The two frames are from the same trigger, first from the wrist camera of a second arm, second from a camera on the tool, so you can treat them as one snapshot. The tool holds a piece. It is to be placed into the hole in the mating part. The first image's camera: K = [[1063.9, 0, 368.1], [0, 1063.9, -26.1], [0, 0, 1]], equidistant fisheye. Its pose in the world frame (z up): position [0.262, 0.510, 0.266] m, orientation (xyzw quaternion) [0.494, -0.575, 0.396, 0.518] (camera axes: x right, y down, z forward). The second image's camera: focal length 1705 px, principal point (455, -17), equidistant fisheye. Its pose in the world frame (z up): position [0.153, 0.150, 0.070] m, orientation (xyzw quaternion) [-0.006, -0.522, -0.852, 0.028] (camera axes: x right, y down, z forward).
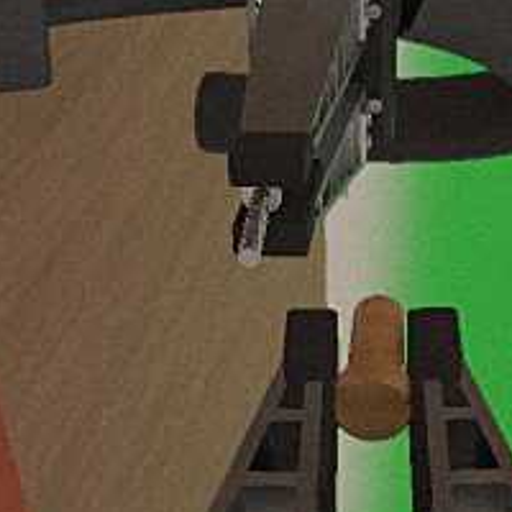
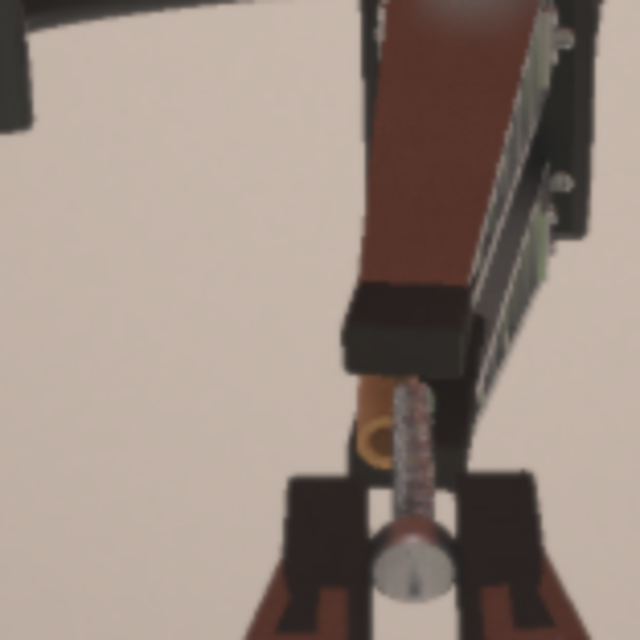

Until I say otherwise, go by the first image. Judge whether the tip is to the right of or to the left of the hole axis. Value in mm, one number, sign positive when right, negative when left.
-28
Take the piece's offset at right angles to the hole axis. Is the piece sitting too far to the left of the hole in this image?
Yes
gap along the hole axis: 30 mm
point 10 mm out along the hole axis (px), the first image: (380, 291)
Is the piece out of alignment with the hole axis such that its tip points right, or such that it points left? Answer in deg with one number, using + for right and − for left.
+3
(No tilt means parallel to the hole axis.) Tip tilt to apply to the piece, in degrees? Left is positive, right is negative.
+3°
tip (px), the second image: (412, 396)
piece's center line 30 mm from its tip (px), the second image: (413, 536)
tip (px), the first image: (248, 258)
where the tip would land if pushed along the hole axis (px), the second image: (409, 277)
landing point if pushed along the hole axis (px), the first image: (224, 329)
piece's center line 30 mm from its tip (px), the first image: (260, 200)
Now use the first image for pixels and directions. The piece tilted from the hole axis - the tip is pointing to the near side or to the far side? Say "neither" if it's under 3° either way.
neither
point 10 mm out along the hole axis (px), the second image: (389, 483)
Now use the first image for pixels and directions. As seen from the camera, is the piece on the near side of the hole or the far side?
far
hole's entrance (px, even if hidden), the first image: (379, 317)
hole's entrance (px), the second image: (388, 443)
